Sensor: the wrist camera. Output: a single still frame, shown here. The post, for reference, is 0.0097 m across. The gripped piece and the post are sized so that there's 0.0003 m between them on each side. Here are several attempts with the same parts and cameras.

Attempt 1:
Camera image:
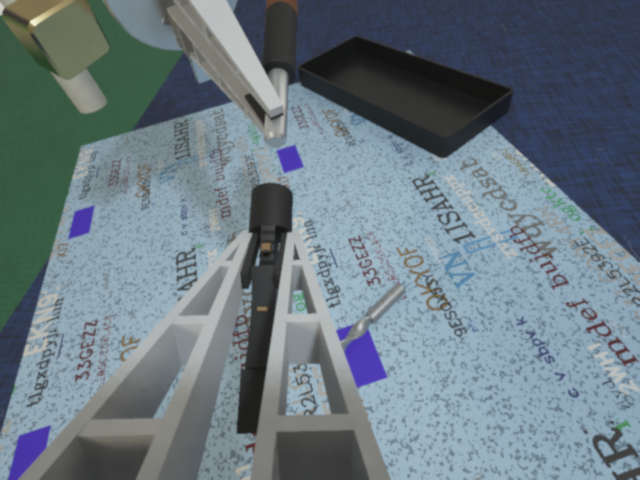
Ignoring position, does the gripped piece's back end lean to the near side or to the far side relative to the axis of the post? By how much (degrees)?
0 degrees

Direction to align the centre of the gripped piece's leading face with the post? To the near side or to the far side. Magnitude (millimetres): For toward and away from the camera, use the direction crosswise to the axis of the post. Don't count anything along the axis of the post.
0 mm
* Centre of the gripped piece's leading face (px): (272, 194)
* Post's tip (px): (275, 142)
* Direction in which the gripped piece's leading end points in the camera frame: [-0.02, -0.90, 0.44]
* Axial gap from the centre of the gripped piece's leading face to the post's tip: 26 mm

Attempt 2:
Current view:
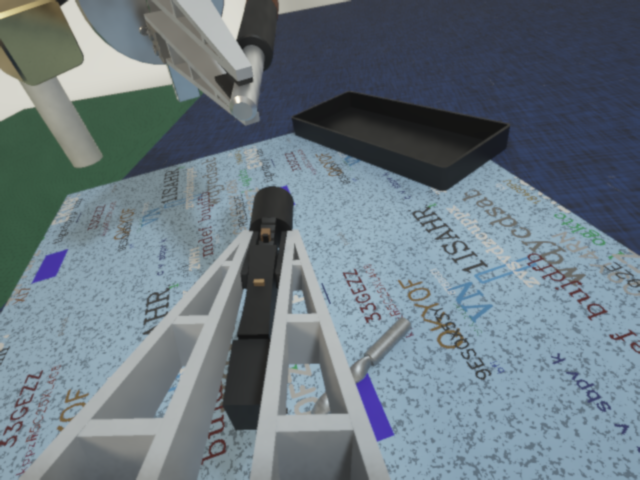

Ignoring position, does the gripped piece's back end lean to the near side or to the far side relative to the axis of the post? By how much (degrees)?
5 degrees to the near side

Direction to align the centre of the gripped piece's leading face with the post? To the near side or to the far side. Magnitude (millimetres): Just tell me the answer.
31 mm to the near side
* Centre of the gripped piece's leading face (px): (274, 201)
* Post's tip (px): (242, 111)
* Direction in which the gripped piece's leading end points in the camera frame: [-0.02, -0.73, 0.68]
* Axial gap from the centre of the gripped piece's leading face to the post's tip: 12 mm

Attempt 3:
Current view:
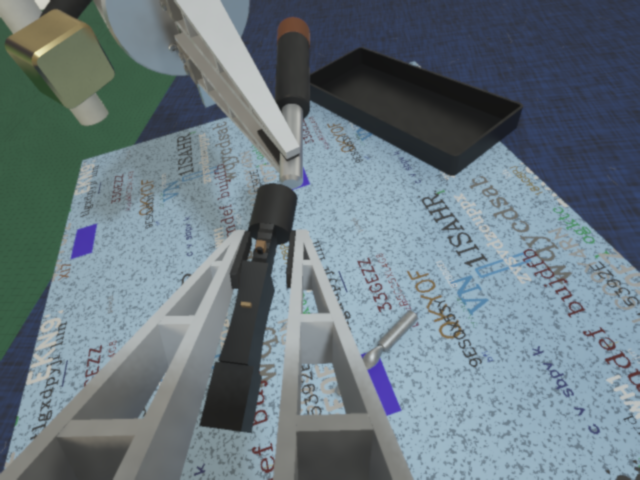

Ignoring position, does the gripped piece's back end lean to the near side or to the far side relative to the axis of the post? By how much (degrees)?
2 degrees to the near side

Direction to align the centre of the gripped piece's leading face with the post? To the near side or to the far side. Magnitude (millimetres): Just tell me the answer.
1 mm to the far side
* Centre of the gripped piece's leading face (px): (277, 195)
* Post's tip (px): (290, 184)
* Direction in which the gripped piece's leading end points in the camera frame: [0.12, -0.87, 0.48]
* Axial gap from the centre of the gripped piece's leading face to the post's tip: 6 mm

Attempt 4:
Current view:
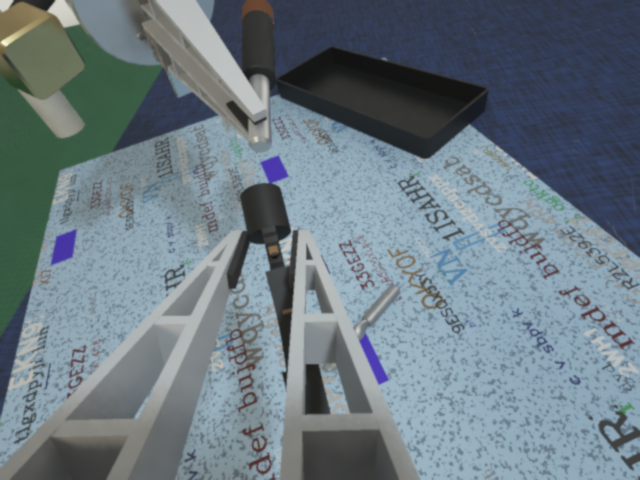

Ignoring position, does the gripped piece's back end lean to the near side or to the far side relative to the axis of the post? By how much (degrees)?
5 degrees to the far side
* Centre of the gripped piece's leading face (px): (260, 193)
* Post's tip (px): (260, 147)
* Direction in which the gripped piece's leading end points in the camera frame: [-0.25, -0.90, 0.35]
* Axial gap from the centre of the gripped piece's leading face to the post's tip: 24 mm

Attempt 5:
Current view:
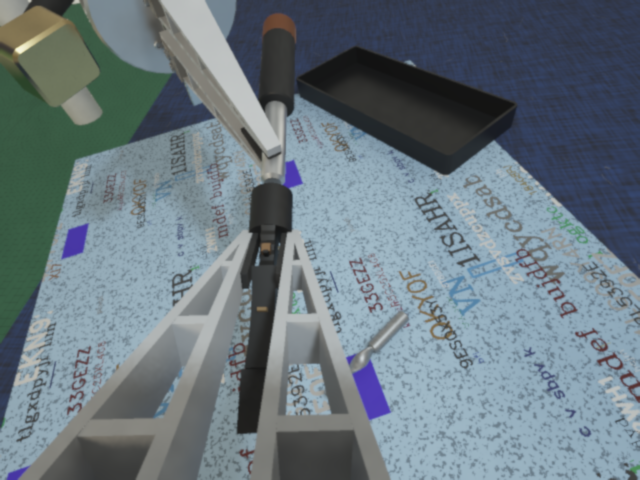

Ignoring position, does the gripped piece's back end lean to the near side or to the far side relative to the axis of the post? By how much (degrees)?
0 degrees

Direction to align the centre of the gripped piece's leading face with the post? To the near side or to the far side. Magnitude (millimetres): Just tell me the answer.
0 mm
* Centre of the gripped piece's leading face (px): (272, 194)
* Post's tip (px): (272, 182)
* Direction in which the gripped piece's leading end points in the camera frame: [-0.02, -0.90, 0.44]
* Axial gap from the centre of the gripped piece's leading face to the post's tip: 5 mm

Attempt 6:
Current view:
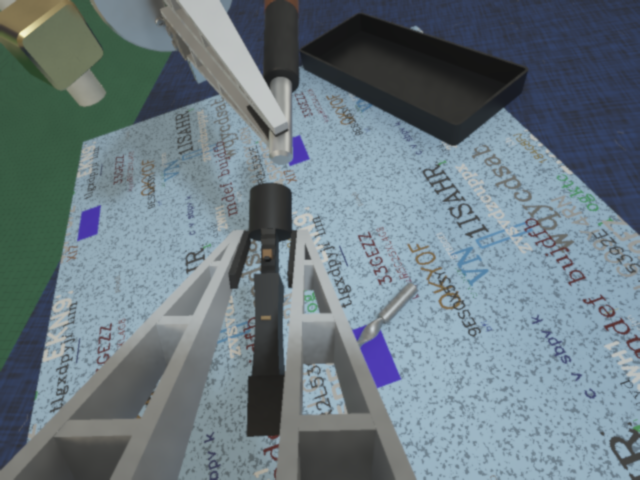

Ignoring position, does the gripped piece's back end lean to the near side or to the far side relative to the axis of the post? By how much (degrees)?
4 degrees to the far side

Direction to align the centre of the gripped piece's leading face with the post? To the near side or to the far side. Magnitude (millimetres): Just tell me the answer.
0 mm
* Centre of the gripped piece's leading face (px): (270, 191)
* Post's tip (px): (280, 160)
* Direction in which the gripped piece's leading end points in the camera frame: [-0.04, -0.95, 0.32]
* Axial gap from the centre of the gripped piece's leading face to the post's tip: 15 mm

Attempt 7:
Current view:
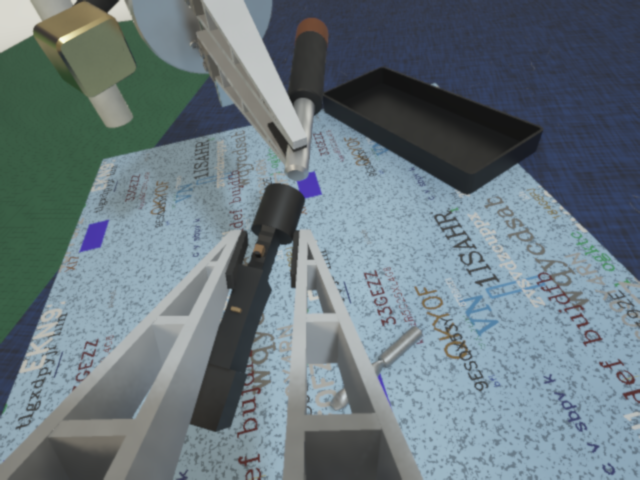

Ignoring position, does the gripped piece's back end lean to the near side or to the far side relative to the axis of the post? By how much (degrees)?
8 degrees to the far side

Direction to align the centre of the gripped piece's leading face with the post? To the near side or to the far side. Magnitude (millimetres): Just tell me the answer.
2 mm to the near side
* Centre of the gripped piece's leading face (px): (285, 194)
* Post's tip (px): (295, 175)
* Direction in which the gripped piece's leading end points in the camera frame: [0.25, -0.89, 0.38]
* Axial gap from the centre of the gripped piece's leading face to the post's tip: 8 mm

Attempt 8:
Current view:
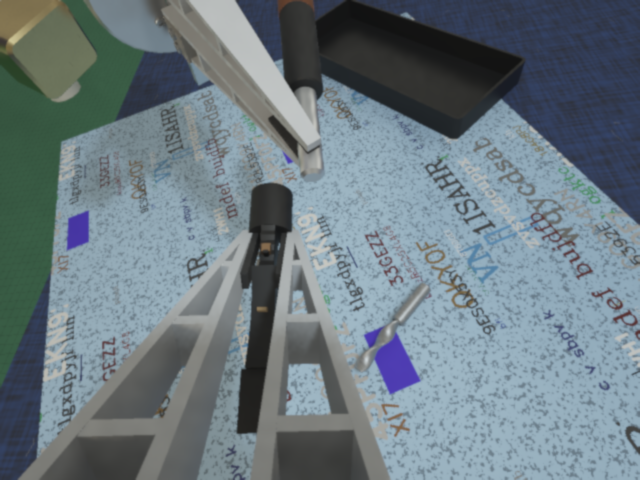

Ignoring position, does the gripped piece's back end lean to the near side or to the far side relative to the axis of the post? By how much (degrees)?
6 degrees to the near side

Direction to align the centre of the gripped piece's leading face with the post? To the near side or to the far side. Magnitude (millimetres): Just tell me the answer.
5 mm to the near side
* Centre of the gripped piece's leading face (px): (272, 194)
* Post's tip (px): (312, 177)
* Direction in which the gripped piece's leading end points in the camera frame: [-0.02, -0.90, 0.44]
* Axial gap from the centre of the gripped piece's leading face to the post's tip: 3 mm
